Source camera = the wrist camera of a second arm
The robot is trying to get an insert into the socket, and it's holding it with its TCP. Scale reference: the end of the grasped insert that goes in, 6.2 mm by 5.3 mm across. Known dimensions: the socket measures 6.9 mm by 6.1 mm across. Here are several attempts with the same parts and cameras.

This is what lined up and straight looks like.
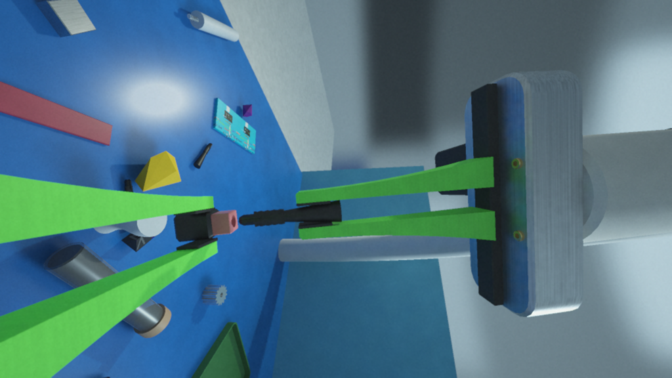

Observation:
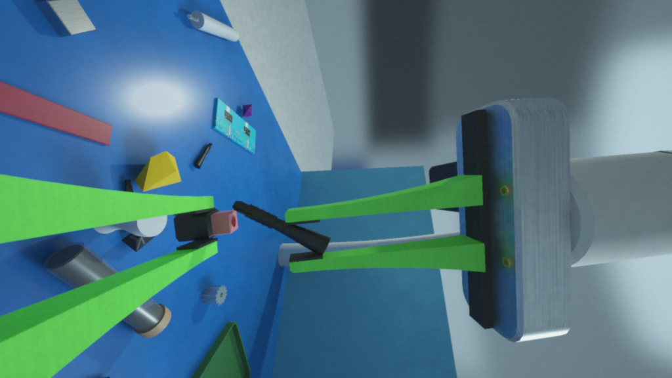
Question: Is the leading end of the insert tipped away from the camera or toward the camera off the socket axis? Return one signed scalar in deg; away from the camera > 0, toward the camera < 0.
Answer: -4
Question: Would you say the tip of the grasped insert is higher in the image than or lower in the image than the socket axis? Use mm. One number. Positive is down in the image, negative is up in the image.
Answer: -8.2
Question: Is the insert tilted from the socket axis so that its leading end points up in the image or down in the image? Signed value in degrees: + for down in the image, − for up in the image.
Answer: -31
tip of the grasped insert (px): (234, 203)
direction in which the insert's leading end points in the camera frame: [-0.89, -0.45, -0.11]

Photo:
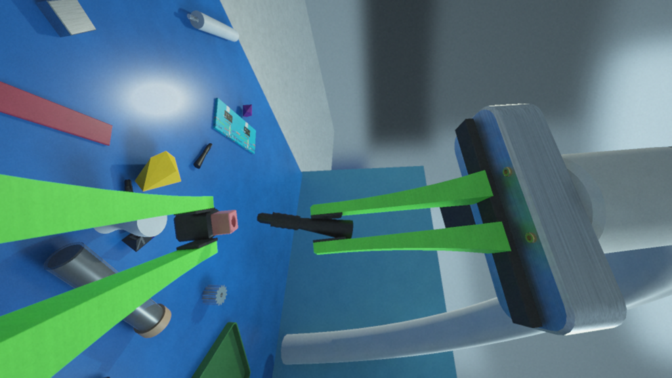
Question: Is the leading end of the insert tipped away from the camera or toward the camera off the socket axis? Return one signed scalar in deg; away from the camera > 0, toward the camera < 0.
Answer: -5
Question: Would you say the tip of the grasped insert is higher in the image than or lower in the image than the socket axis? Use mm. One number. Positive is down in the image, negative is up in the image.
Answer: -0.8
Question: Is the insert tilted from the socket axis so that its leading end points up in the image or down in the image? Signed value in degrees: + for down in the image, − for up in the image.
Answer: -14
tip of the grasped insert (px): (257, 217)
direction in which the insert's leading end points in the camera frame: [-0.97, -0.17, -0.16]

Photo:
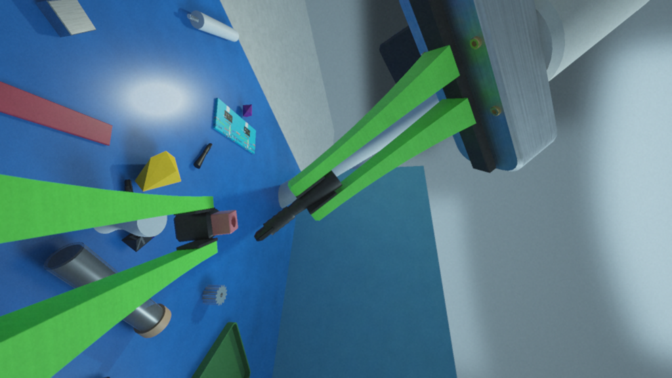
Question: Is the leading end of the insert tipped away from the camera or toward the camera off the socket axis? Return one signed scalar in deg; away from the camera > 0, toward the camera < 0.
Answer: 5
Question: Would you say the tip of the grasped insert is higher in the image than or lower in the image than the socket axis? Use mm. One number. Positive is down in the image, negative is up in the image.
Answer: 9.3
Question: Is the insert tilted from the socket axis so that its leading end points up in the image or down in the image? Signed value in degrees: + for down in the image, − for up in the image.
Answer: 32
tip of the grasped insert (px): (256, 238)
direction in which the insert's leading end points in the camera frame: [-0.79, 0.61, -0.07]

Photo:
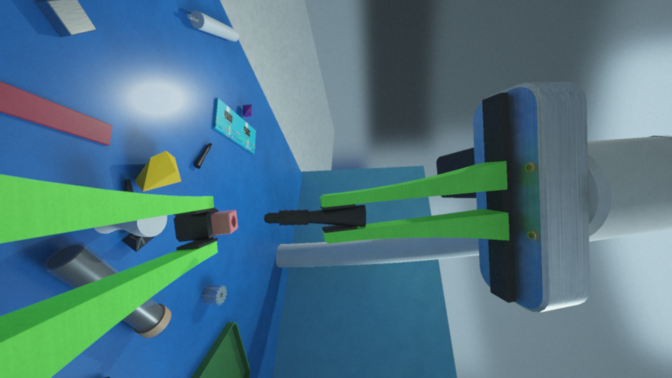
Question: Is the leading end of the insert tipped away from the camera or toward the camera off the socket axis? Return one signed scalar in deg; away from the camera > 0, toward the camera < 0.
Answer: 1
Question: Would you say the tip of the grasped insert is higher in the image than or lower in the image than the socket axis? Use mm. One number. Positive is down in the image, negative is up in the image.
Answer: 0.0
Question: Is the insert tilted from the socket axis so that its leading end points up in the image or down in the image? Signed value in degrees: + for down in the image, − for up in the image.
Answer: -4
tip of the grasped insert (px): (265, 218)
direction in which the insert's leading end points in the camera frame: [-1.00, 0.02, -0.07]

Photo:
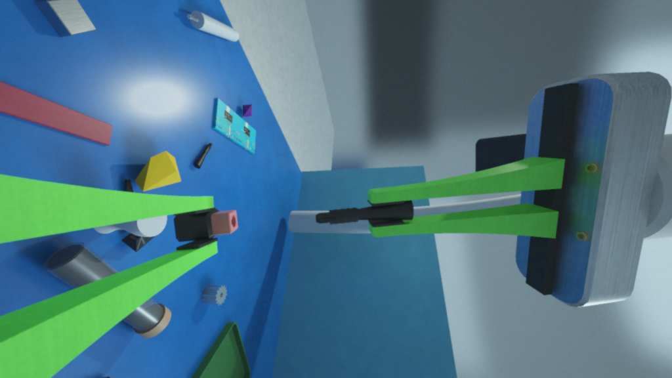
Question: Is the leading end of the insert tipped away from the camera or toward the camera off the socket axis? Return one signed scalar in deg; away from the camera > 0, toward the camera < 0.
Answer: 0
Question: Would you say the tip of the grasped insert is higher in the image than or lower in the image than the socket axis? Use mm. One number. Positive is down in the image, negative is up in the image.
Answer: 2.6
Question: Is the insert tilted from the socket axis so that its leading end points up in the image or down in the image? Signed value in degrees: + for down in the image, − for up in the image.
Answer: 0
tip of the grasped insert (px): (315, 218)
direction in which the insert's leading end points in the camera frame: [-0.99, 0.09, -0.10]
